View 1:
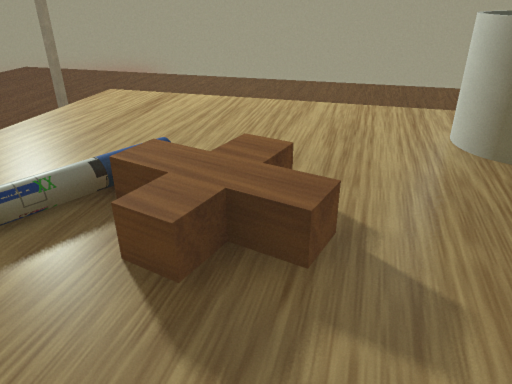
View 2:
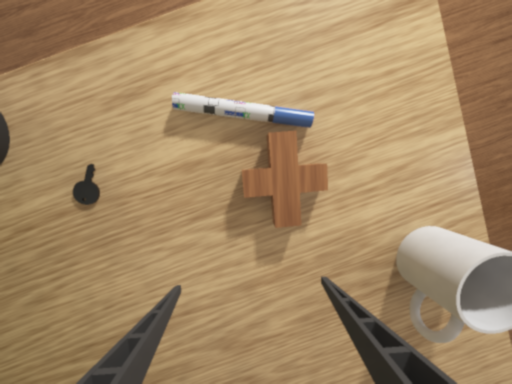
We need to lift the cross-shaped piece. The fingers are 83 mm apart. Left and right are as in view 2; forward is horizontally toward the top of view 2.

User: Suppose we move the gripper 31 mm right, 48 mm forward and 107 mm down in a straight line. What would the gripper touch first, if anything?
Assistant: The cross-shaped piece
